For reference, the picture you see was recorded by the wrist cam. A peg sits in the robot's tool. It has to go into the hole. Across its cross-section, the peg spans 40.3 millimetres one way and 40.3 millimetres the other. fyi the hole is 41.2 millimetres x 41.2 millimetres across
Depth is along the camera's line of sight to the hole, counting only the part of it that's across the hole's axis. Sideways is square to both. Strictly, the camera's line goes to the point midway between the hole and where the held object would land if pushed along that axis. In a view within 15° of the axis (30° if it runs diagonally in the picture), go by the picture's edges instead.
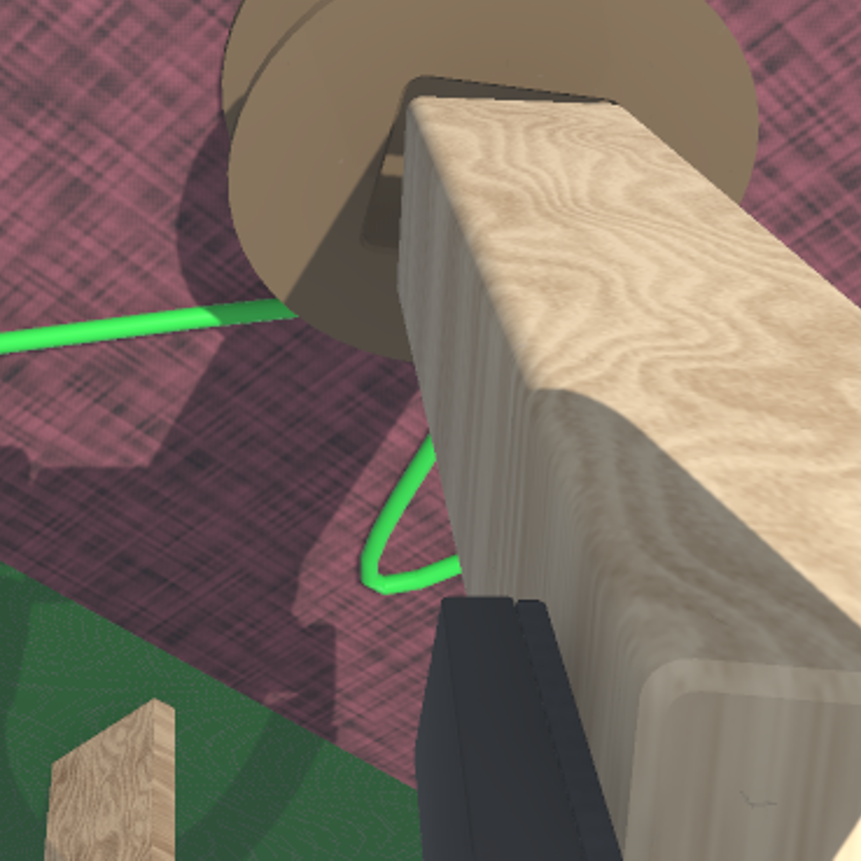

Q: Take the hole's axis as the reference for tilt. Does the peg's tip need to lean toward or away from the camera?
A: It needs to lean toward the camera.

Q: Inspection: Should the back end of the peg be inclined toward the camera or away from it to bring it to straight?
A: The back end should be inclined 20° away from the camera.

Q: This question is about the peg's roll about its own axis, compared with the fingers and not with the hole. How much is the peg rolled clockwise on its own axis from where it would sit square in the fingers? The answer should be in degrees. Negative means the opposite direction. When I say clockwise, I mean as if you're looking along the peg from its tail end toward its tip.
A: +1

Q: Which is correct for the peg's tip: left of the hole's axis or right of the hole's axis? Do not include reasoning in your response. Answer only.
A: Right

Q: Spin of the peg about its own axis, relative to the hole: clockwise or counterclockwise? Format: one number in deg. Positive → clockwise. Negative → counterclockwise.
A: -9

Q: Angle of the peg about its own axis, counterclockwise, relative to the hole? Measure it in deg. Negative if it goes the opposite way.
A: +9
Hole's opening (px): [486, 179]
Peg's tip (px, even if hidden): [509, 202]
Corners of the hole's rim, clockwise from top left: [410, 77], [623, 105], [555, 270], [360, 247]
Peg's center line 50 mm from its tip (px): [573, 314]
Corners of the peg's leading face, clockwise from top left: [412, 101], [621, 109], [604, 303], [402, 291]
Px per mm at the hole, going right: 5.2
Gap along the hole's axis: 9.1 mm
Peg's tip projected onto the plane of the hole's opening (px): [497, 173]
